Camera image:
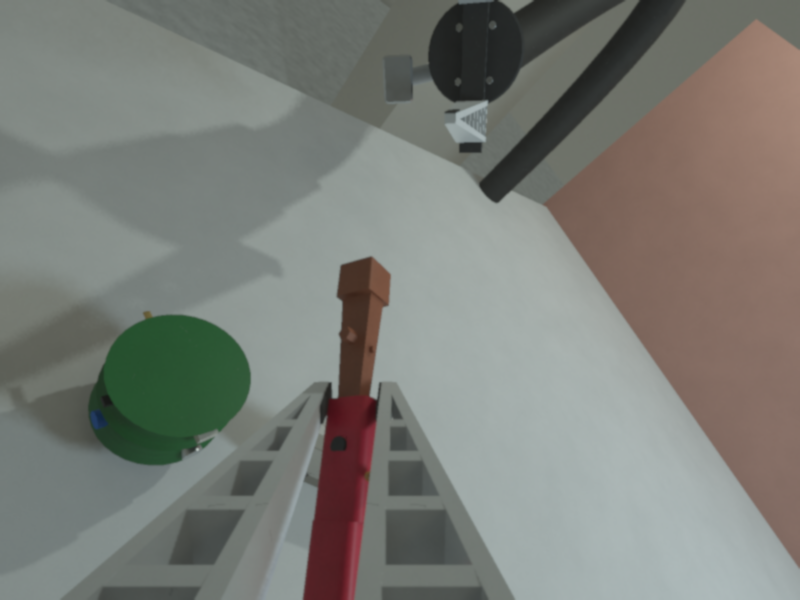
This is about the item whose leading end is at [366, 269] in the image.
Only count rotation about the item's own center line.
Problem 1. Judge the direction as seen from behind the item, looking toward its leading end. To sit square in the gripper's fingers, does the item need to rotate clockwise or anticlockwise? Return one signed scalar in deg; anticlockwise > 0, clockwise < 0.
-28.7

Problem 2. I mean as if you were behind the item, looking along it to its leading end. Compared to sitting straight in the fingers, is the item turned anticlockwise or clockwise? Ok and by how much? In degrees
Anticlockwise, 28.7 deg

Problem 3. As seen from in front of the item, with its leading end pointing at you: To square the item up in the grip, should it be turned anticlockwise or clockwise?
Anticlockwise

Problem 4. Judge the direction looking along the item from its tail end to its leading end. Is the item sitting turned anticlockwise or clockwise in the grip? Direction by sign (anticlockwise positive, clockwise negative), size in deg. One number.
28.7
